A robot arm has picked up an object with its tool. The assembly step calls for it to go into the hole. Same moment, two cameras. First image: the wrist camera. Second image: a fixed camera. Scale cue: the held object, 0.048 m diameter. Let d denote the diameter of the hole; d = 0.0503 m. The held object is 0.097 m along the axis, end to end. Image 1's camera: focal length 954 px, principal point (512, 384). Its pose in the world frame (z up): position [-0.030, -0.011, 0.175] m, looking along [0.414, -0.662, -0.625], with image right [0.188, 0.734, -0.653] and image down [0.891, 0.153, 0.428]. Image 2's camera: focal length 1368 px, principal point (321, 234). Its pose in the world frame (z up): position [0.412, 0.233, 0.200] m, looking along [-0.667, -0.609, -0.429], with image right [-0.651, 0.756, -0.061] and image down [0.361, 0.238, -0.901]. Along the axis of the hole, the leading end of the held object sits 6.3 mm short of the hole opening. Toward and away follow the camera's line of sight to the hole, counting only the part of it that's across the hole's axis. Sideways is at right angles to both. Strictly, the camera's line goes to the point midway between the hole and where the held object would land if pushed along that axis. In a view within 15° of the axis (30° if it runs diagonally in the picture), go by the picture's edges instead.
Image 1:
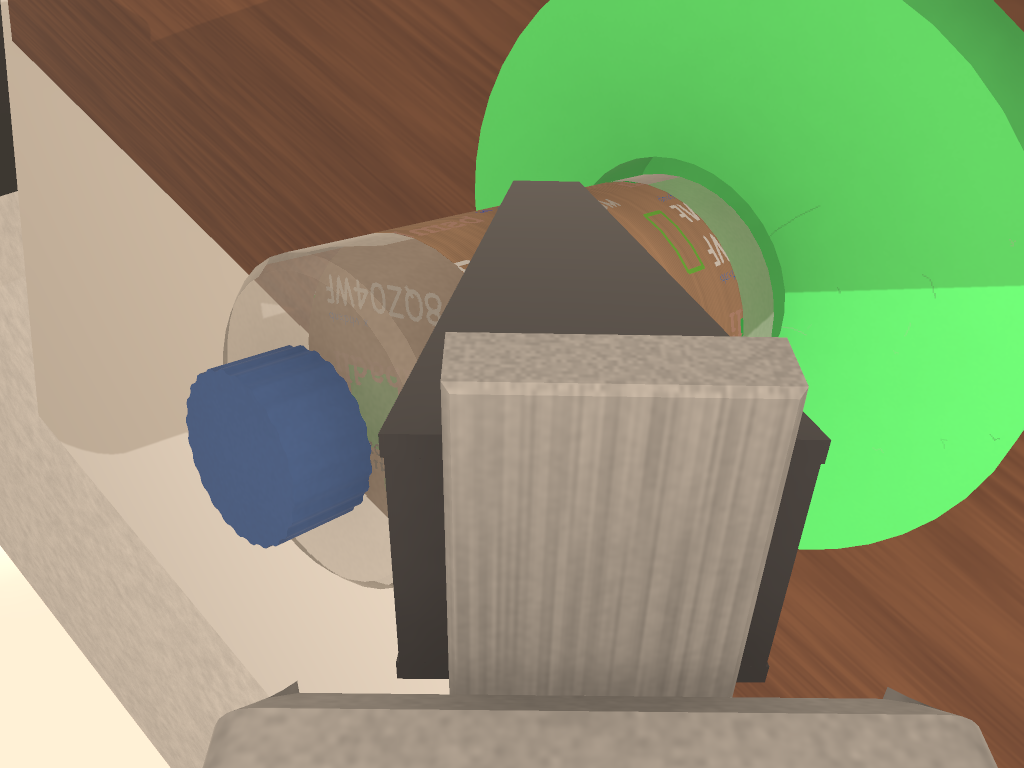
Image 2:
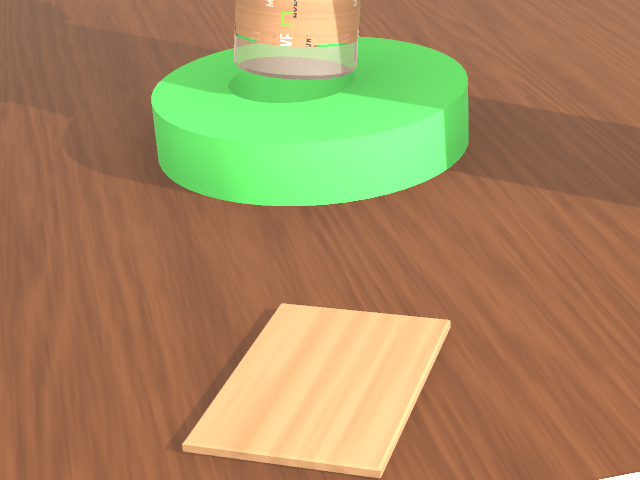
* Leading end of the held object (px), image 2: (295, 67)
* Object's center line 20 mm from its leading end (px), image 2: (297, 16)
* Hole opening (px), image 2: (291, 81)
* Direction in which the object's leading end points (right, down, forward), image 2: [-0.05, 0.95, 0.32]
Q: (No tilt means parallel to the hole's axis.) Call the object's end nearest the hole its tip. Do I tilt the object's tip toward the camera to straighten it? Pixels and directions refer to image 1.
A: Yes.
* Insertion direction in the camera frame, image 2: [0.06, 0.90, 0.43]
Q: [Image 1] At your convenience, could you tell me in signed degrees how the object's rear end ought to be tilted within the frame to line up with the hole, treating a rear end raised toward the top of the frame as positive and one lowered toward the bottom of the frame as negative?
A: -7.8°
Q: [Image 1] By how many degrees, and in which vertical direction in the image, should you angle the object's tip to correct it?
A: 7.8° up
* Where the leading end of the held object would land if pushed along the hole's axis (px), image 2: (296, 83)
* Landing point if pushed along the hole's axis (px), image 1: (684, 284)
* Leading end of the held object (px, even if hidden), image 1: (666, 296)
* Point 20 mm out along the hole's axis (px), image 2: (288, 32)
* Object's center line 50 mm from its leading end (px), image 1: (492, 362)
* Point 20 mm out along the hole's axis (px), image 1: (612, 317)
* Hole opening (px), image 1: (670, 279)
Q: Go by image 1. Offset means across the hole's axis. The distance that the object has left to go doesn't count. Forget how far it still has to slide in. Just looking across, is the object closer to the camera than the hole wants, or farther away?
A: closer
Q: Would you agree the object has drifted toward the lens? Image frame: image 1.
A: Yes
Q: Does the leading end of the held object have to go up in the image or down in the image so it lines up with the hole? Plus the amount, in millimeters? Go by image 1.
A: Up, 2.5 mm
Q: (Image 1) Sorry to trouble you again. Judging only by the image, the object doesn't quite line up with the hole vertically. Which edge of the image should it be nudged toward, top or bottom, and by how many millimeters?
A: Top, 2.5 mm
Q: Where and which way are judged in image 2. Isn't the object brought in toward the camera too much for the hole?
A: Yes
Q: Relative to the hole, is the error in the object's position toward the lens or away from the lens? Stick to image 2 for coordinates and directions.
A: Toward the lens
